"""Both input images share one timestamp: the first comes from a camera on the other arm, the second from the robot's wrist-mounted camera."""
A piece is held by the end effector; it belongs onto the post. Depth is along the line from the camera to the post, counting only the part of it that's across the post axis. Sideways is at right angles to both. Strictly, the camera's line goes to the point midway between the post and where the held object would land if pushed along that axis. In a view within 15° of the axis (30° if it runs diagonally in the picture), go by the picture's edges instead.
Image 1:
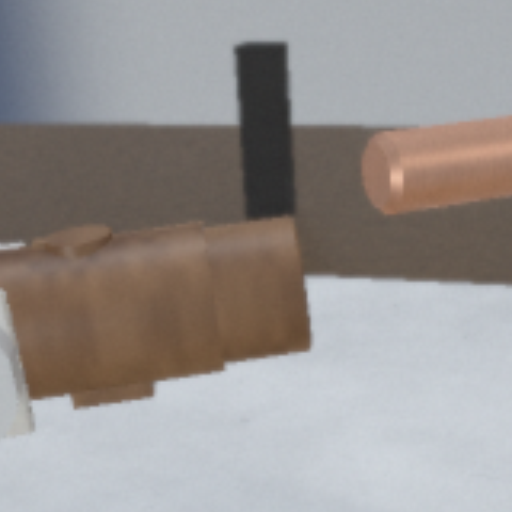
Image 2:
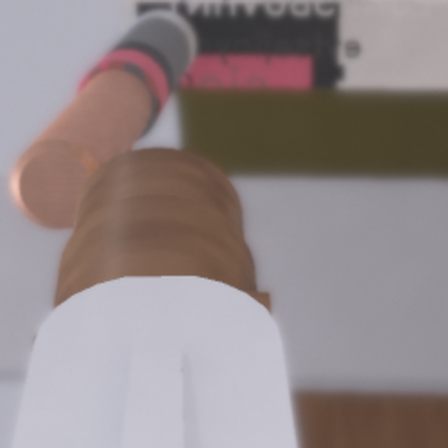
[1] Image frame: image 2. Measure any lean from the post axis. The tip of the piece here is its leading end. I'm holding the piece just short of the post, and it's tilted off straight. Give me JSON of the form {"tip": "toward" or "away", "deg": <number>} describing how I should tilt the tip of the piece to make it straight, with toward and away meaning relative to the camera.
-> {"tip": "away", "deg": 13}
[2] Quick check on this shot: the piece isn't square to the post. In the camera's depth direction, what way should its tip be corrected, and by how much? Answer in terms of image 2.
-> Away from the camera, 13°
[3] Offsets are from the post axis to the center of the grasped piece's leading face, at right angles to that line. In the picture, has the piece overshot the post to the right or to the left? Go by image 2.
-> It has overshot to the right.
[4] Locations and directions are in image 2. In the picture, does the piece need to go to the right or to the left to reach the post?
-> It needs to go to the left.
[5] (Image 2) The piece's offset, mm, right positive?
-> 10 mm
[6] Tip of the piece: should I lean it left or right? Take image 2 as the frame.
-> Right.
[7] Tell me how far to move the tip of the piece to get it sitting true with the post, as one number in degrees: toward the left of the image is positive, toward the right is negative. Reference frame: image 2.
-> -12°
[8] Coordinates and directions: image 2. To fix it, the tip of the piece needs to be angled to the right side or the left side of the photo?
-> It needs to be angled to the right side.
